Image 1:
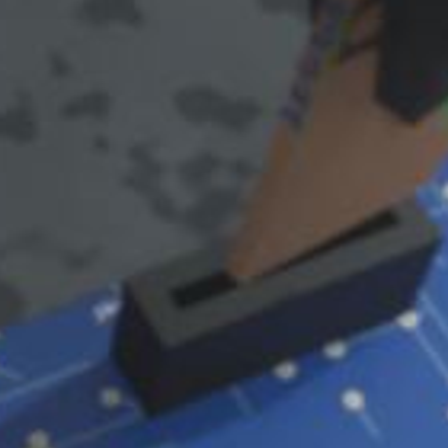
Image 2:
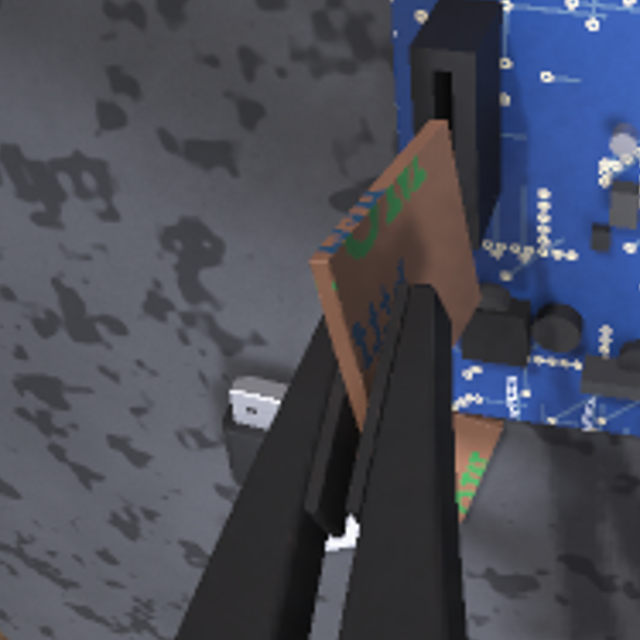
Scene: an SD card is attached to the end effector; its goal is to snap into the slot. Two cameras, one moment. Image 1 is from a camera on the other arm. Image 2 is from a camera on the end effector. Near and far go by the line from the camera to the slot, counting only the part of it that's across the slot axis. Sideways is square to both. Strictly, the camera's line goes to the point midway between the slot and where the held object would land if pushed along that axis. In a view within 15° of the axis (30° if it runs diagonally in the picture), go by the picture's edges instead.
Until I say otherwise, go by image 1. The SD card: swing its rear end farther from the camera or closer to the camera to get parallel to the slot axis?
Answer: closer

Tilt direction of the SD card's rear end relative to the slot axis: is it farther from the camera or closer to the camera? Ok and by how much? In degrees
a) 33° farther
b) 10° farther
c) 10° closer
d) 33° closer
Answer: b

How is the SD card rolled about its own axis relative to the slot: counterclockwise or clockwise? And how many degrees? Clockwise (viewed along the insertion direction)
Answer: counterclockwise, 11°

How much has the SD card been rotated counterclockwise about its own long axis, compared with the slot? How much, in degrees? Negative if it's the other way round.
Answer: 11

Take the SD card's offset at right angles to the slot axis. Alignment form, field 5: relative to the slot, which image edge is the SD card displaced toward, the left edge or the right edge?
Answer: Right edge

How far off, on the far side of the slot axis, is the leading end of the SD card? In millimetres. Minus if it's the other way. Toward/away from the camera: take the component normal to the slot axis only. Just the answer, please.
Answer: -3.2

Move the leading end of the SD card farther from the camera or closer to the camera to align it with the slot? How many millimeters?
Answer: farther, 3.2 mm
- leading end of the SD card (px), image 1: [331, 226]
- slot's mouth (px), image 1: [286, 256]
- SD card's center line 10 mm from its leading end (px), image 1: [365, 144]
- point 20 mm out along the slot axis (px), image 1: [329, 124]
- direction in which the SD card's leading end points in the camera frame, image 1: [-0.11, 0.63, 0.77]
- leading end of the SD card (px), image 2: [456, 211]
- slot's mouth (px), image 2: [445, 153]
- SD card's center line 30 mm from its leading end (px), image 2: [356, 358]
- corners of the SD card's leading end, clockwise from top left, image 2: [431, 118], [447, 118], [481, 298], [466, 297]
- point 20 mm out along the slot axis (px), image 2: [400, 254]
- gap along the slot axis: 10.9 mm
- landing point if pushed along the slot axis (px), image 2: [478, 159]
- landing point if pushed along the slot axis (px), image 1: [307, 293]

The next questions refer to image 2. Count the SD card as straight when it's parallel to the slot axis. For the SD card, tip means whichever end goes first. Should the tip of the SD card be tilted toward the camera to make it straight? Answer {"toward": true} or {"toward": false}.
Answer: {"toward": true}

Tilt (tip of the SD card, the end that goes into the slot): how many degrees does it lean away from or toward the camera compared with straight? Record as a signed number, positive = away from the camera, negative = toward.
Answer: 6°
